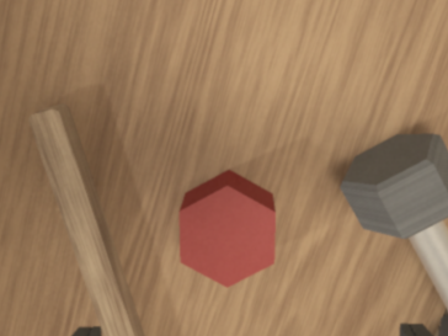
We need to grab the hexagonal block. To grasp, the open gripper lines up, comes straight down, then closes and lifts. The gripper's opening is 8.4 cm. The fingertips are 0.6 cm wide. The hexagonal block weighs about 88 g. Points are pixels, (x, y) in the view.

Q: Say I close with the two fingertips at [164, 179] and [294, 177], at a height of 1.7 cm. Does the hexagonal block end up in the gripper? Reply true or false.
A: false
